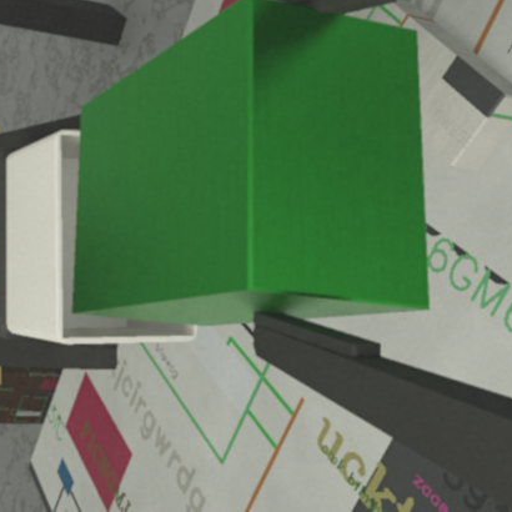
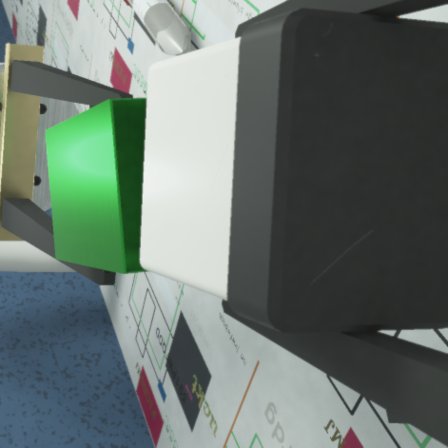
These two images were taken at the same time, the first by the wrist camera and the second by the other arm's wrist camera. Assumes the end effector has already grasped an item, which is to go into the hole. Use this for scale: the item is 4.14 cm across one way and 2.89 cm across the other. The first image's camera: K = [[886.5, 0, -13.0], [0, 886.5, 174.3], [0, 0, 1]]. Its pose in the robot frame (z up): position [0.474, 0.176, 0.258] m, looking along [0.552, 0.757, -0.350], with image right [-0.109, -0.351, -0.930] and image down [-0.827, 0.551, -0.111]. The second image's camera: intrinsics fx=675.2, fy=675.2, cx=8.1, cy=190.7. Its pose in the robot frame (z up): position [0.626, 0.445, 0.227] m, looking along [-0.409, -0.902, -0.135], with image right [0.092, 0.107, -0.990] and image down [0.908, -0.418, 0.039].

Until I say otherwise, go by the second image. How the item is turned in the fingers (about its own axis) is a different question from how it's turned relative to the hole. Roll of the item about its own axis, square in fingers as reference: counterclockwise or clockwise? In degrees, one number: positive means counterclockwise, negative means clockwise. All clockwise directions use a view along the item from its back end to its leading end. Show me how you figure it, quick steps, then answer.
Across its leading end, its midline runs from (167, 97) to (181, 266)
Square in the fingers, that would run from (175, 98) to (173, 266)
So it's rolled about 6° clockwise
So: -6
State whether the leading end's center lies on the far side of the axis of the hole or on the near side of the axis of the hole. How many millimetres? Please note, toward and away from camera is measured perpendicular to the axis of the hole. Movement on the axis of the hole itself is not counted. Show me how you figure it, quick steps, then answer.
The second image: leading end at (174, 181), hole at (211, 169)
The first image: leading end at (142, 216), hole at (127, 236)
Let g be the gap along the axis, d the offset away from the second image's camera, and s the offset downward in the second image
s ≈ 3.4 mm
In the second image it looks 8.3 mm out along the axis: 0.5 g - 0.86 d + 0.02 s = 8.3
In the first image it looks 3.3 mm out along the axis: 0.42 g + 0.9 d + 0.08 s = 3.3
Solving: g = 12.3 mm, d = -2.4 mm
So: near side, 2.4 mm
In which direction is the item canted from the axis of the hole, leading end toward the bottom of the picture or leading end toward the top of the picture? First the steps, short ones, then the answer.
Leading end at (174, 181)
50 mm back along its center line: (102, 190)
If it were straight, that would be at (98, 176)
The difference has a component of 13.9 px toward the bottom of the picture
At about 3.21 px/mm, that's 13.9 / 3.21 = 4.3 mm
Its back end leans asin(4.3 / 50) = 5° that way, so its leading end points toward the top of the picture
So: up
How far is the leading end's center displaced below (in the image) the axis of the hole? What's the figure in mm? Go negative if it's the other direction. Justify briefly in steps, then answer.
Leading end at (174, 181), hole at (211, 169)
Gap along the axis ≈ 12.3 mm
Pushed straight in, it lands at (200, 184)
Its miss has a component of 15.3 px toward the bottom of the picture
Scale that way ≈ 4.52 px/mm
Offset = 15.3 / 4.52 = 3.4 mm
So: 3.4
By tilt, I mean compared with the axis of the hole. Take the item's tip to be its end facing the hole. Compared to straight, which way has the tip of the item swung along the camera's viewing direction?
Toward the camera
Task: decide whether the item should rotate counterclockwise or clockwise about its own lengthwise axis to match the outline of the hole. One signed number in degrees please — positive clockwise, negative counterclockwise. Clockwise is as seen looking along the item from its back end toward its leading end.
-6
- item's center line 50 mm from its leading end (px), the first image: (297, 164)
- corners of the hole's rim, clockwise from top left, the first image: (60, 134), (188, 140), (194, 335), (62, 338)
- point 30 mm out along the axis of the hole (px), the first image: (197, 228)
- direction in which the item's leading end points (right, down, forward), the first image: [-0.30, 0.20, 0.93]
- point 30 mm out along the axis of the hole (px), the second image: (151, 167)
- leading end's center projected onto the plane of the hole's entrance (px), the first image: (117, 220)
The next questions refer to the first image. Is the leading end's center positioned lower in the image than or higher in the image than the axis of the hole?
higher
